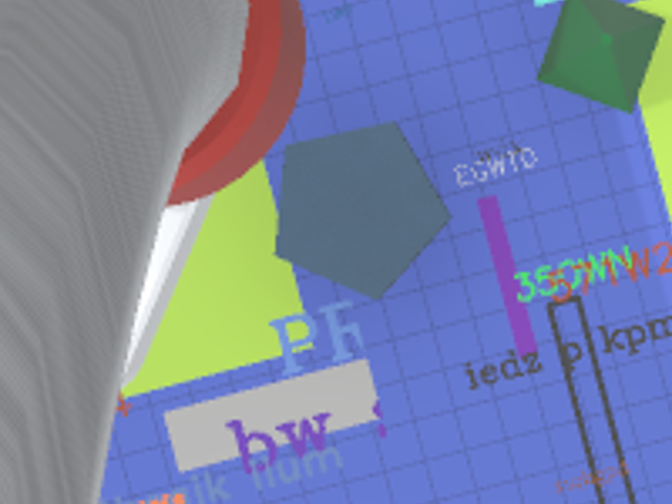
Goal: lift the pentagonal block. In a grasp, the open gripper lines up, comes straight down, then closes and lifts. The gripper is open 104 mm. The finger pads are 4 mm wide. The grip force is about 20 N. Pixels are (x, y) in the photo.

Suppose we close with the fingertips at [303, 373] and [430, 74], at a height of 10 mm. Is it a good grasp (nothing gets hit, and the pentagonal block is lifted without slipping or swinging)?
Yes
